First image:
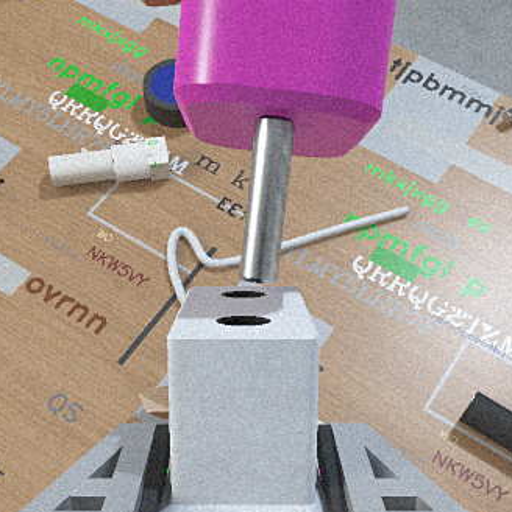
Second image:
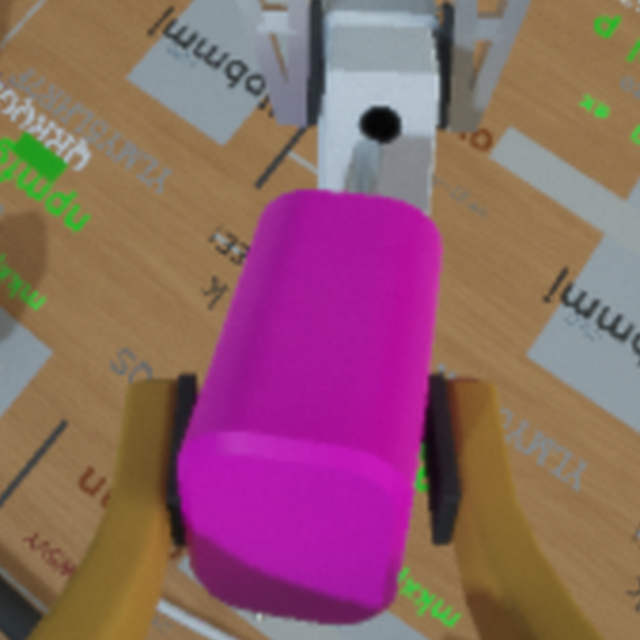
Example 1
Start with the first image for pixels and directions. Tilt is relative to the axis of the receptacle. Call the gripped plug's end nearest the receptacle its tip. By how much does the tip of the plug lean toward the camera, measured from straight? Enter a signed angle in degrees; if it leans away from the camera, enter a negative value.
7°
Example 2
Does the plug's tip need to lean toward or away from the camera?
It needs to lean away from the camera.
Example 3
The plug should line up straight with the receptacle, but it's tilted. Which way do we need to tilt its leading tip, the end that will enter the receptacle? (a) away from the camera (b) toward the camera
a
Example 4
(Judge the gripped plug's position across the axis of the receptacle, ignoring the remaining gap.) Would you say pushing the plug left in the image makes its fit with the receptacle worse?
No
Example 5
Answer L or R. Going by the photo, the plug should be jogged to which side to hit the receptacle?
L
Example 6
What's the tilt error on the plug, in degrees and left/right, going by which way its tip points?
6° left
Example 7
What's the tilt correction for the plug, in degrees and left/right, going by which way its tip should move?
6° right
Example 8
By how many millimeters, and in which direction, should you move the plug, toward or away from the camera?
2 mm toward the camera
